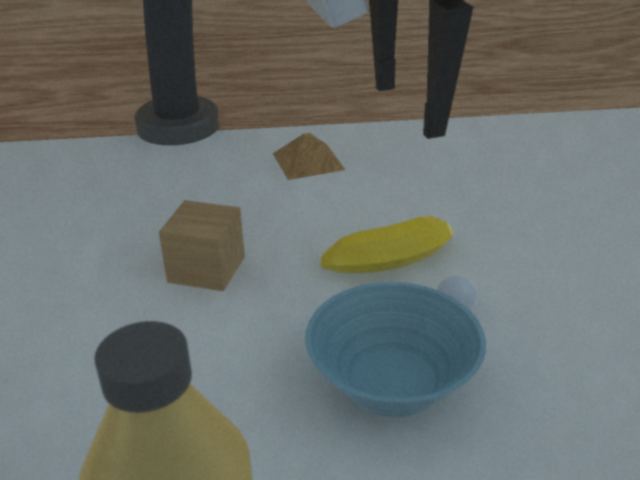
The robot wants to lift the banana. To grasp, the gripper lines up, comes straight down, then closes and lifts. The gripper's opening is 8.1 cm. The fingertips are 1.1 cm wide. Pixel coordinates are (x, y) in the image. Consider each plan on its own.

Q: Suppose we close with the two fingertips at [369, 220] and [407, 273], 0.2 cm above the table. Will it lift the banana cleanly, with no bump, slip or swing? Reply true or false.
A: true

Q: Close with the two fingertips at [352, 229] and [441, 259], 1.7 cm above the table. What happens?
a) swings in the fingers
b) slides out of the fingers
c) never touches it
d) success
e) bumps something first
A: b

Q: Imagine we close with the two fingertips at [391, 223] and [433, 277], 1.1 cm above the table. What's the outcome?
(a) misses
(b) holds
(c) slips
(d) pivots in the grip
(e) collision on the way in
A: b
